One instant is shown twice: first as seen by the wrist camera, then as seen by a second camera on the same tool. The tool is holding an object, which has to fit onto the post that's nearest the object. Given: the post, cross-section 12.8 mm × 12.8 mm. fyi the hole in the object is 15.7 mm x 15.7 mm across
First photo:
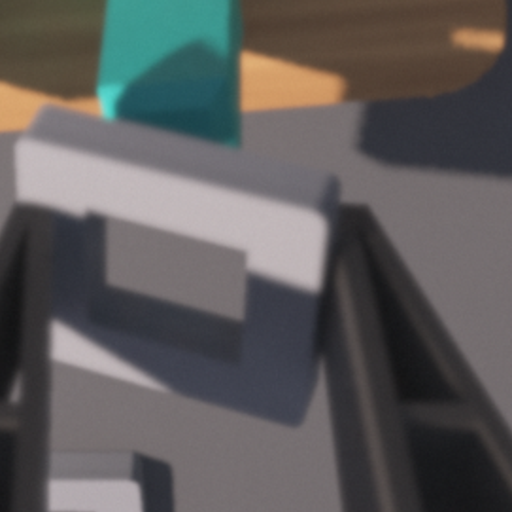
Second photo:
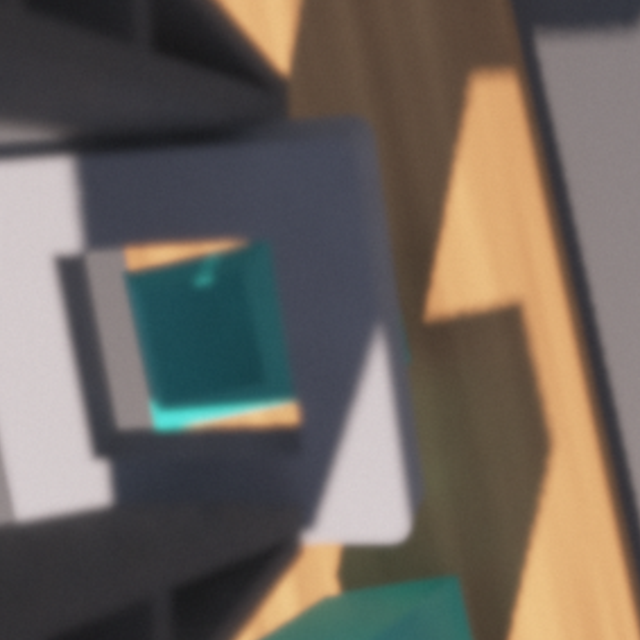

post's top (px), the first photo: x=169, y=145
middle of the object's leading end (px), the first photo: x=183, y=248
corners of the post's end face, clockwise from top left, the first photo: x=119, y=114, x=208, y=106, x=218, y=176, x=132, y=183
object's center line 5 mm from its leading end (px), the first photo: x=166, y=283
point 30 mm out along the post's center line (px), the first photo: x=156, y=364
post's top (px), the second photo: x=202, y=337
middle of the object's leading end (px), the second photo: x=201, y=324
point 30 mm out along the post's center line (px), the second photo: x=20, y=383
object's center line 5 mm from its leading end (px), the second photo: x=180, y=351
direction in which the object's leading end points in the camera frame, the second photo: [0.27, -0.35, 0.90]
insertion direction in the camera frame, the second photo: [0.36, -0.07, 0.93]
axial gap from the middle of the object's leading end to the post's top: 10.2 mm
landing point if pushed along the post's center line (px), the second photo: x=253, y=312
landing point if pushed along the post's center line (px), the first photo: x=186, y=179
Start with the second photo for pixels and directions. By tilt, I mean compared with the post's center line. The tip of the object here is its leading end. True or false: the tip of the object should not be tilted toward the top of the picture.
True
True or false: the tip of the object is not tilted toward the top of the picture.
False
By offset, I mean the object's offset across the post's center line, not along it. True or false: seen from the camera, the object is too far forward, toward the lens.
True
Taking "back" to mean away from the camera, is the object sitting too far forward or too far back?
too far forward
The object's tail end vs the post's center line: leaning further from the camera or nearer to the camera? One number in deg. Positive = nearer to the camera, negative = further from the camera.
0.4
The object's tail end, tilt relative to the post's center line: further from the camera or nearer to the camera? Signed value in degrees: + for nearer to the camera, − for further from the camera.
0.4
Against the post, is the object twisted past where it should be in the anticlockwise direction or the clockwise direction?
clockwise
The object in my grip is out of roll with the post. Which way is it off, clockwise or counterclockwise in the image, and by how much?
Clockwise, by 9.5°.
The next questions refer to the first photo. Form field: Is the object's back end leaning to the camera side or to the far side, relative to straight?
The back end leans 3.8° to the far side.
